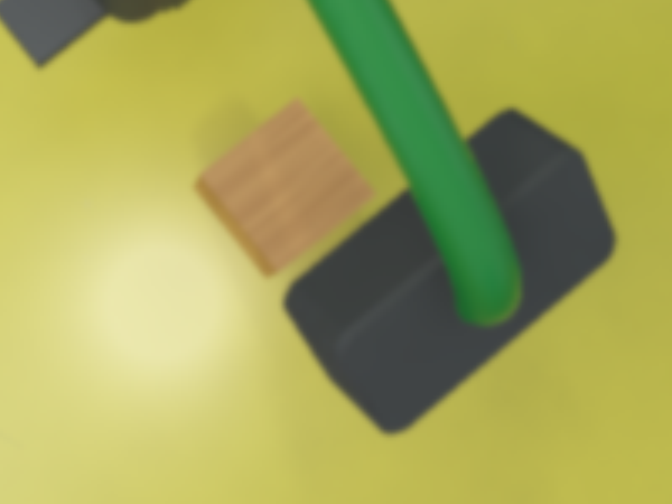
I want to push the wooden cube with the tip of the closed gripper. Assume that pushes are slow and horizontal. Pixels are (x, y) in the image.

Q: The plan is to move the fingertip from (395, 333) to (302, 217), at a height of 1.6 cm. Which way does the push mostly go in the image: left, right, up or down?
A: up

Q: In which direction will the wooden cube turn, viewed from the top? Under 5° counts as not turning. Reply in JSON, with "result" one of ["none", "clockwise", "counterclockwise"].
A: {"result": "none"}
